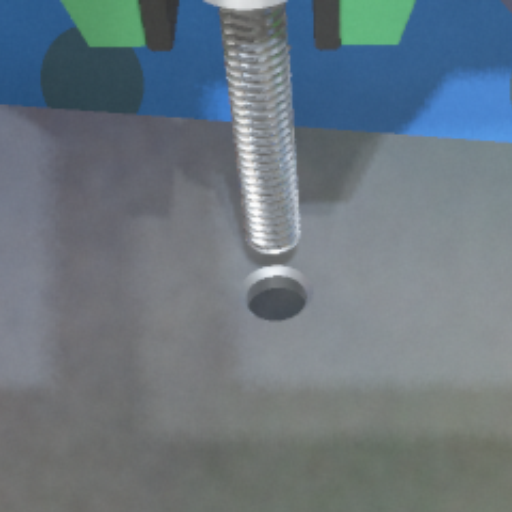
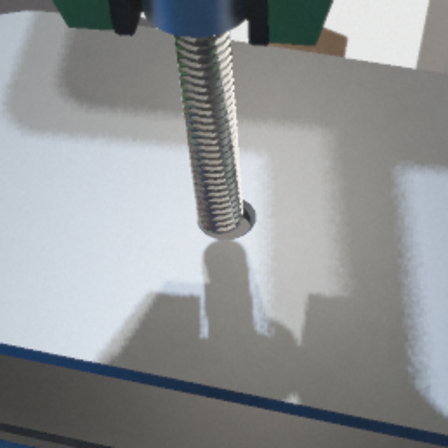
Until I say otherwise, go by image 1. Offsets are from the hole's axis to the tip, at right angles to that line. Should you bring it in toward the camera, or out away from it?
In toward the camera

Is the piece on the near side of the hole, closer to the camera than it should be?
No

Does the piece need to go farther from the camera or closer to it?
Closer to the camera, by 3.5 mm.
